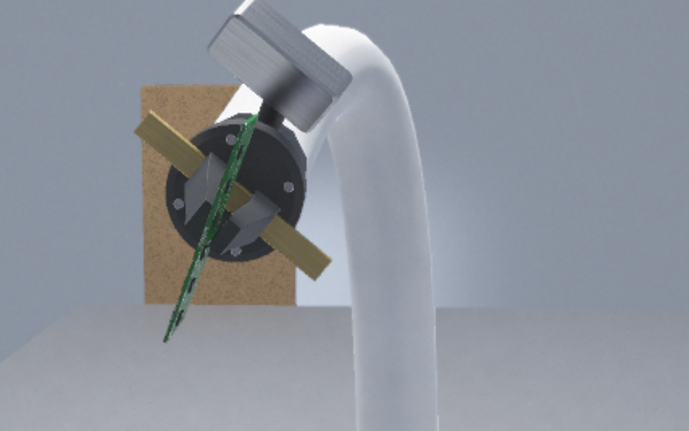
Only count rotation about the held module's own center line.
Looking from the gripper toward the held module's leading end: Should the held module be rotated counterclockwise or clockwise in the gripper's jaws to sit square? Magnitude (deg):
counterclockwise, 19°
